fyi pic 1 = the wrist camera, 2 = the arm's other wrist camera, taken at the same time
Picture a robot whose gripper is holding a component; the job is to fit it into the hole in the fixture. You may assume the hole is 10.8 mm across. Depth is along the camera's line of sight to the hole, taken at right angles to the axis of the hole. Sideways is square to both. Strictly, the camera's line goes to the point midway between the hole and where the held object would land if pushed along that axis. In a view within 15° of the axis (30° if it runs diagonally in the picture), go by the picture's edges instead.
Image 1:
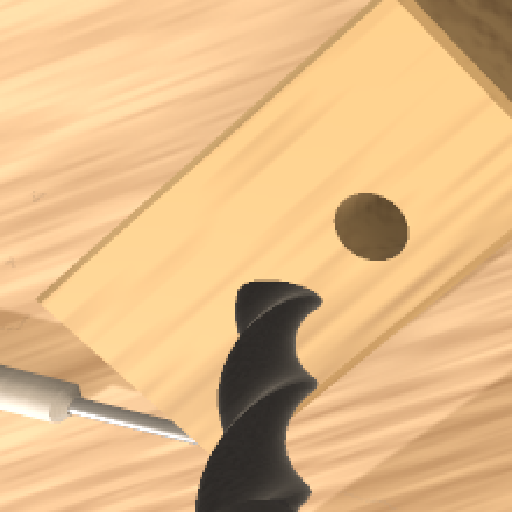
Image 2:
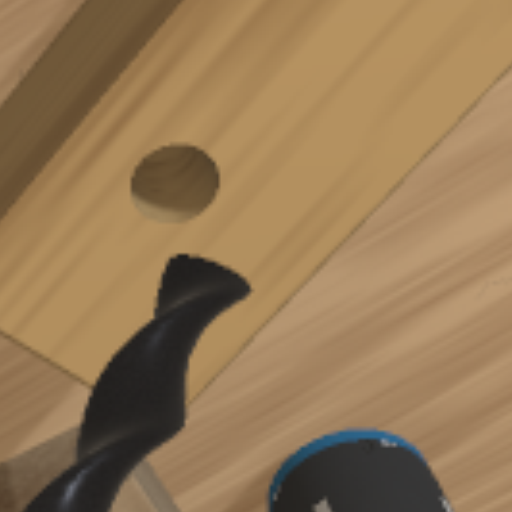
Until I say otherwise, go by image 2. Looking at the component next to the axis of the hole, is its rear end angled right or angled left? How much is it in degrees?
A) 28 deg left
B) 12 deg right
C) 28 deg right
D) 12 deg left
A
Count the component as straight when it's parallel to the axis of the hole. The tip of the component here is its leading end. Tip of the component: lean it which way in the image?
Left
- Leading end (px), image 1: (280, 296)
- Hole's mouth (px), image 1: (371, 227)
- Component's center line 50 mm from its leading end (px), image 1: (255, 496)
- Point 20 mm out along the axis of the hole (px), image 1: (289, 284)
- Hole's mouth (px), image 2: (174, 184)
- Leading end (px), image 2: (209, 276)
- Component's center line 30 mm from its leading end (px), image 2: (117, 445)
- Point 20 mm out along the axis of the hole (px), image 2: (209, 265)
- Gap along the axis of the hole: 22.9 mm
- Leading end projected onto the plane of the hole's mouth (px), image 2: (169, 182)
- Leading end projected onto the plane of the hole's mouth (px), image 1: (375, 229)
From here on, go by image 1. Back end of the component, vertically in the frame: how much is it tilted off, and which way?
17°, down
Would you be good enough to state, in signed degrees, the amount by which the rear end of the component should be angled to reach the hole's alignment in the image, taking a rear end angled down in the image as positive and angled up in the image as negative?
-17°
